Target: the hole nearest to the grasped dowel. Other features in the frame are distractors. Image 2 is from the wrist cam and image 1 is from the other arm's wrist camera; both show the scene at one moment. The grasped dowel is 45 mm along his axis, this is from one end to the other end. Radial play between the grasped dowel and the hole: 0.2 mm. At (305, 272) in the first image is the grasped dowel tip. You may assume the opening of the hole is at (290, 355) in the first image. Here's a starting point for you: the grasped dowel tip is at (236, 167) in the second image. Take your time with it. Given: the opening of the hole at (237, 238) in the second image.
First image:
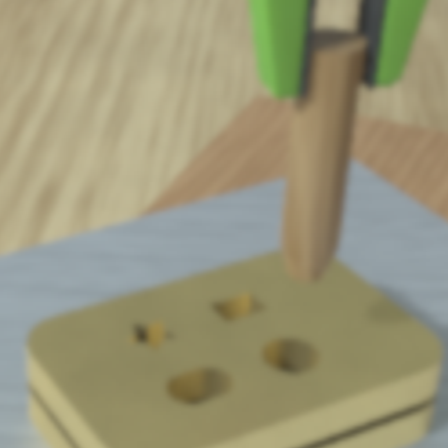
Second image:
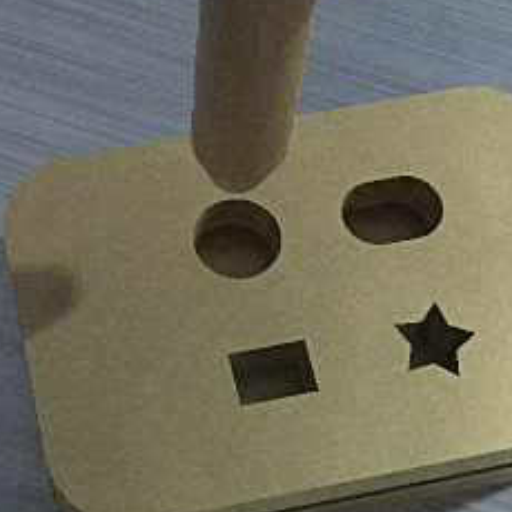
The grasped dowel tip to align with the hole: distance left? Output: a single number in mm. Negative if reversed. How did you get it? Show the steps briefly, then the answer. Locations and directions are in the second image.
Bottom at (236, 167), hole at (237, 238)
Gap along the axis ≈ 18.2 mm
Pushed straight in, it lands at (224, 238)
Its miss has a component of 12.4 px left
Scale that way ≈ 8.01 px/mm
Offset = 12.4 / 8.01 = 1.5 mm
=> -1.5
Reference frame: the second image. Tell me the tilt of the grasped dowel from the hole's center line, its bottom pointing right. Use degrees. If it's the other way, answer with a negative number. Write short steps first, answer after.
Bottom at (236, 167)
30 mm back along its center line: (256, 6)
If it were straight, that would be at (261, 9)
The difference has a component of 5.5 px left
At about 10.81 px/mm, that's 5.5 / 10.81 = 0.5 mm
Its top leans asin(0.5 / 30) = 1° that way, so its bottom points right
=> 1
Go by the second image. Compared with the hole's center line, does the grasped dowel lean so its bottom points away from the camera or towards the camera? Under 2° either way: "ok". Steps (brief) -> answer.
If it were straight, the grasped dowel would be seen about 29° from end-on
It's seen about 30° from end-on
Its top leans 30 - 29 = 1° away from the camera, so its bottom points towards the camera
=> ok
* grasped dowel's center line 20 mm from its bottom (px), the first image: (317, 175)
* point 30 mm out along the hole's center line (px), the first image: (302, 217)
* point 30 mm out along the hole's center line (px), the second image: (260, 112)
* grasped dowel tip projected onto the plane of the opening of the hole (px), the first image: (298, 353)
